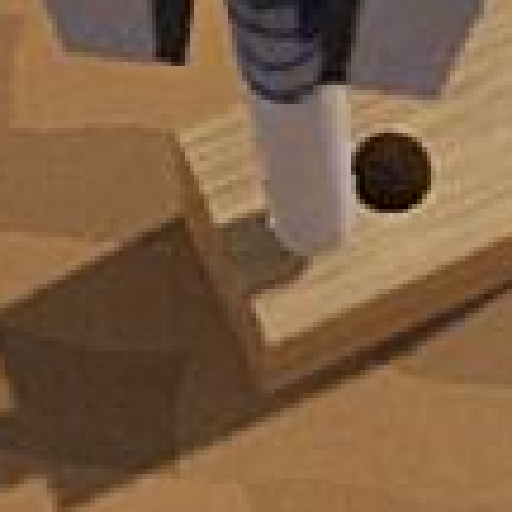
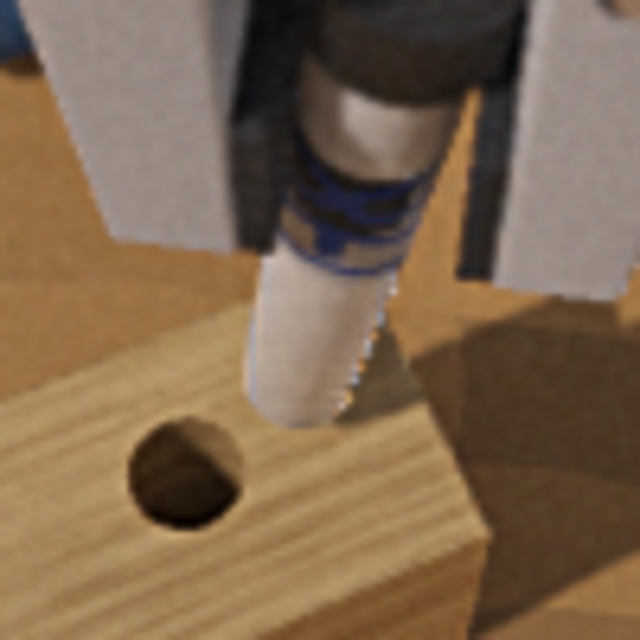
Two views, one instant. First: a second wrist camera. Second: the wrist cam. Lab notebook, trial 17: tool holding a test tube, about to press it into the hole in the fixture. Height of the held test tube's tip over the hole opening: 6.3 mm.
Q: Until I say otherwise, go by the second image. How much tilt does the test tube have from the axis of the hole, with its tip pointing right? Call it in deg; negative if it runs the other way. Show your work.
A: Tip at (298, 376)
50 mm back along its center line: (346, 213)
If it were straight, that would be at (291, 141)
The difference has a component of 46.6 px right
At about 14.08 px/mm, that's 46.6 / 14.08 = 3.3 mm
Its rear end leans asin(3.3 / 50) = 4° that way, so its tip points left
Answer: -4
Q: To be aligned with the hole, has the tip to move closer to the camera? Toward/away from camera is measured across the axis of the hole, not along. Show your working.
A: The second image: tip at (298, 376), hole at (186, 473)
The first image: tip at (312, 217), hole at (390, 172)
Let g be the gap along the axis, d the offset away from the second image's camera, and s the offset to the right in the second image
s ≈ 10.9 mm
In the second image it looks 6.8 mm out along the axis: 0.3 g + 0.95 d - 0.08 s = 6.8
In the first image it looks -8.1 mm out along the axis: 0.26 g - 0.88 d - 0.41 s = -8.1
Solving: g = 6.5 mm, d = 6.0 mm
Answer: yes
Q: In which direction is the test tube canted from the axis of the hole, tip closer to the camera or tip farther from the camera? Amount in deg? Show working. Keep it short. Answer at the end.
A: Tip at (298, 376)
50 mm back along its center line: (346, 213)
If it were straight, that would be at (291, 141)
The difference has a component of 73.6 px closer to the camera
At about 12.8 px/mm, that's 73.6 / 12.8 = 5.7 mm
Its rear end leans asin(5.7 / 50) = 7° that way, so its tip points farther from the camera
Answer: 7 degrees farther
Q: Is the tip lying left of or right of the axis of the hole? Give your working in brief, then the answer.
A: Tip at (298, 376), hole at (186, 473)
Gap along the axis ≈ 6.3 mm
Pushed straight in, it lands at (299, 398)
Its miss has a component of 119.7 px right
Scale that way ≈ 10.93 px/mm
Offset = 119.7 / 10.93 = 11.0 mm
Answer: right
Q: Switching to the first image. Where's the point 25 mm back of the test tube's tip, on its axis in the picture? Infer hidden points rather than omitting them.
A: (302, 143)
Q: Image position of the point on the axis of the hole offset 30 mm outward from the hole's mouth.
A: (411, 106)
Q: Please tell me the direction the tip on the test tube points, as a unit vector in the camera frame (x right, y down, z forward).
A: [0.00, 0.41, 0.91]
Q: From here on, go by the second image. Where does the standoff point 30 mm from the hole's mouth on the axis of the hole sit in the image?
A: (166, 362)
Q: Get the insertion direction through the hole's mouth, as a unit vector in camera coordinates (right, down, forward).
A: [-0.09, 0.39, 0.92]
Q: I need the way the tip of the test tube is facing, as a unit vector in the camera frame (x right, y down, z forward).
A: [-0.17, 0.29, 0.94]
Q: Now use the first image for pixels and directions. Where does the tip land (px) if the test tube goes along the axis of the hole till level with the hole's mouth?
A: (310, 229)
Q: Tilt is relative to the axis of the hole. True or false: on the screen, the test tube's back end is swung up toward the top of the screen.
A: True
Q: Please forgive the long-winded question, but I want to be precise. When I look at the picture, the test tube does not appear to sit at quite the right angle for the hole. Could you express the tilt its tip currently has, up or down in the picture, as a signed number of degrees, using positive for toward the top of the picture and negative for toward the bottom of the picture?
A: -6°
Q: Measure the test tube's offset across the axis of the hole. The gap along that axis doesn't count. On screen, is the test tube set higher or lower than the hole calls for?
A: lower
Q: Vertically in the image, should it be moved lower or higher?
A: Higher
